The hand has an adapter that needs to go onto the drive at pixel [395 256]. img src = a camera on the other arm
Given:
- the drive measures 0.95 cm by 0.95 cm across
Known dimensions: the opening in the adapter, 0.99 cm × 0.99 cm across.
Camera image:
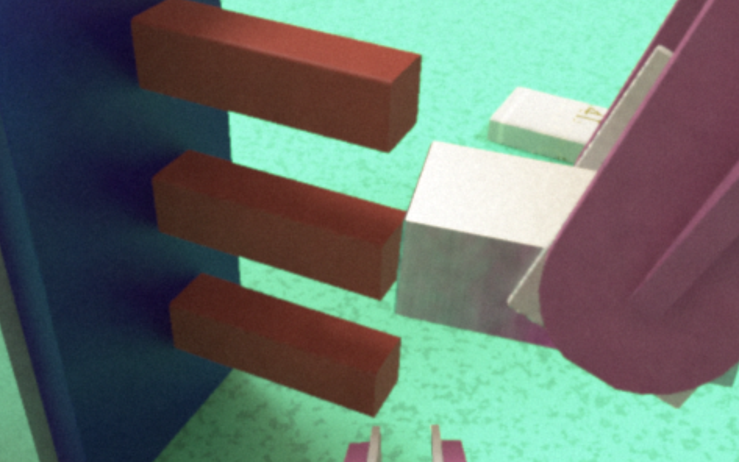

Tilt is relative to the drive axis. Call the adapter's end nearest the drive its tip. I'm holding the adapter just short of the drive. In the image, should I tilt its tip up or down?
Up

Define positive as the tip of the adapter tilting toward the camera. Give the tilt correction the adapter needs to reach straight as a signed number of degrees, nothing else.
-6

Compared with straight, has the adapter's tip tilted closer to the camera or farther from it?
Closer to the camera.

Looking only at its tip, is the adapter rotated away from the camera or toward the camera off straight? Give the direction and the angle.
Toward the camera, 6°

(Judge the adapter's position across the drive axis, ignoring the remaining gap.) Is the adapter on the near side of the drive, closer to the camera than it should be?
Yes

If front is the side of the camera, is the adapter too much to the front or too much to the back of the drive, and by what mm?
Too much to the front, 25.9 mm.

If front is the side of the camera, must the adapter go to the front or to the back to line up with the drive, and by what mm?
To the back, 25.9 mm.

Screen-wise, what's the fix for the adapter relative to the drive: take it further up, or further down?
Take it further down on the screen.

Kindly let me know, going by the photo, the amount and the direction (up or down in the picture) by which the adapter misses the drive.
Up, 3.3 mm

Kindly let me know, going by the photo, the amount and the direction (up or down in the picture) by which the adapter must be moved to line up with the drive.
Down, 3.3 mm
